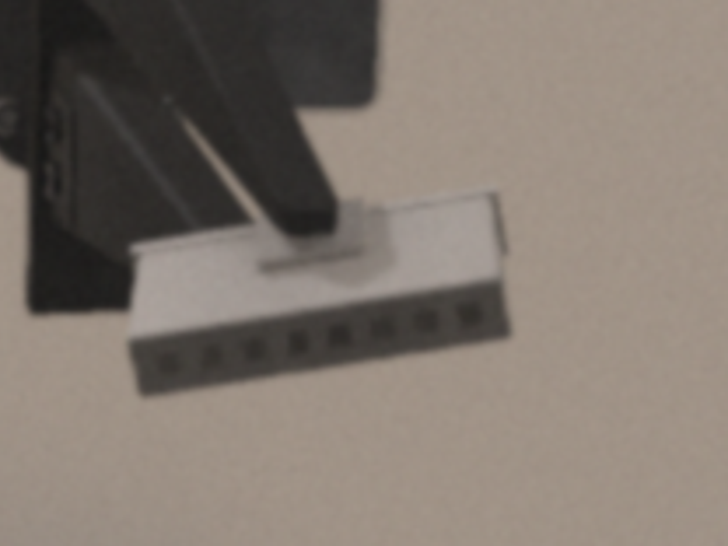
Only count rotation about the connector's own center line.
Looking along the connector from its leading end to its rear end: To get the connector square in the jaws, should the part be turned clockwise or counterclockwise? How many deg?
13.3° clockwise
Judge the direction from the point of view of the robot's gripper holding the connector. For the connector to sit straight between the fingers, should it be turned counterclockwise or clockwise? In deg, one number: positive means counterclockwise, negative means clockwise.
+13.3
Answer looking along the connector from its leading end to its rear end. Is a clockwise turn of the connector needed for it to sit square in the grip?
Yes
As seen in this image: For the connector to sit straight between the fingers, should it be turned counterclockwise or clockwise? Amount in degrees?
13.3° clockwise
